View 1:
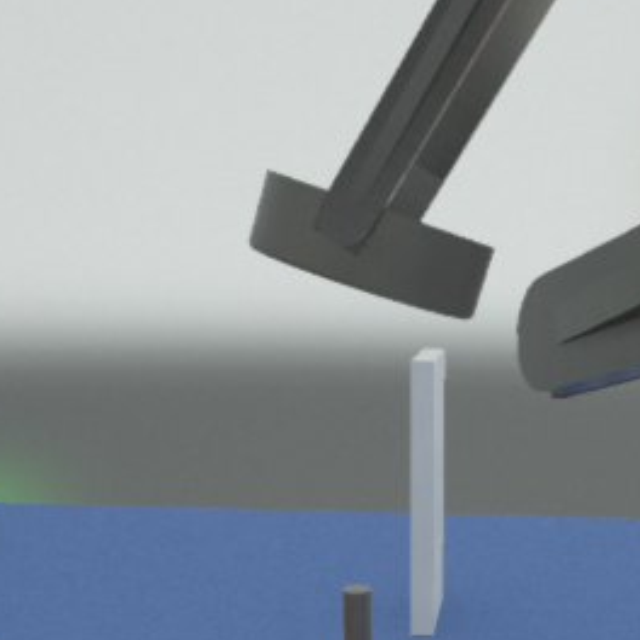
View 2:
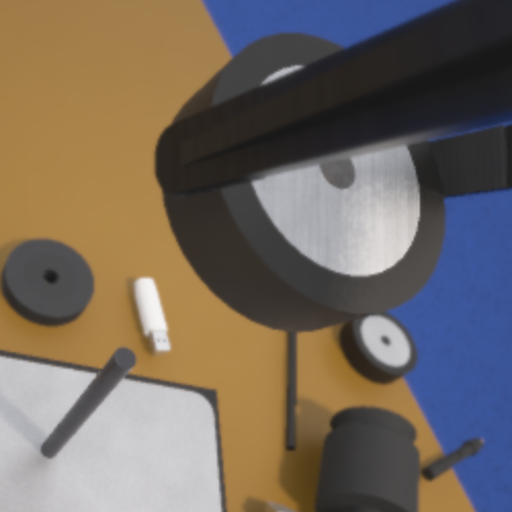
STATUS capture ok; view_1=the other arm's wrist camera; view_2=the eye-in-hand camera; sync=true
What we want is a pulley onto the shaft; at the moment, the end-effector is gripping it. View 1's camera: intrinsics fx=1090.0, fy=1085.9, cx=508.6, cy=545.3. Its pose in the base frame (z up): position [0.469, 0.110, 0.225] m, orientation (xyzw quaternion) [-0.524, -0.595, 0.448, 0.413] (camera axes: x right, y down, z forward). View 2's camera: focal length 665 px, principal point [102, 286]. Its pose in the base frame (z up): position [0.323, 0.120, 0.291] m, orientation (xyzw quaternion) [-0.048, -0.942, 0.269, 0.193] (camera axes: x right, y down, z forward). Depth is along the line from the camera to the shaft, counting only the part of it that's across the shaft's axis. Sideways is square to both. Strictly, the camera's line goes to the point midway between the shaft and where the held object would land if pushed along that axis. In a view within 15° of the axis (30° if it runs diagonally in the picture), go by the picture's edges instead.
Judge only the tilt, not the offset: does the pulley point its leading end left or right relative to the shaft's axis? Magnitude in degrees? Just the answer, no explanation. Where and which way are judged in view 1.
17 degrees left

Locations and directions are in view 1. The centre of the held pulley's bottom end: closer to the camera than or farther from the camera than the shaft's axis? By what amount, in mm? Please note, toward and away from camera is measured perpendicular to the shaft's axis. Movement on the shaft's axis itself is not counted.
3 mm farther

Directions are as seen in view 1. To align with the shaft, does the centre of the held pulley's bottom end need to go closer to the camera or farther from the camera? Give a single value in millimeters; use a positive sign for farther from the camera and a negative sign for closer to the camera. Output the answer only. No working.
-3
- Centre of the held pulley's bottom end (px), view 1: [362, 283]
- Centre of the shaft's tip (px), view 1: [357, 588]
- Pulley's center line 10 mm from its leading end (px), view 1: [376, 234]
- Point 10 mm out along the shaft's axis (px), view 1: [356, 543]
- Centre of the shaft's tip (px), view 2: [125, 358]
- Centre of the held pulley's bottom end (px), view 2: [275, 202]
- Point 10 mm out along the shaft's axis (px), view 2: [140, 339]
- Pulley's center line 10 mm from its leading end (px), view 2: [315, 179]
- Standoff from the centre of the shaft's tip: 63 mm
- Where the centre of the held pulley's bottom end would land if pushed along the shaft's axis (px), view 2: [136, 361]
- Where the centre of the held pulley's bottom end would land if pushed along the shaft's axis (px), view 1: [365, 585]

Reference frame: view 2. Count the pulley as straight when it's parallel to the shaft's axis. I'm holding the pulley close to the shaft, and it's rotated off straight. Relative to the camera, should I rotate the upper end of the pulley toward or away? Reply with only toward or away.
away
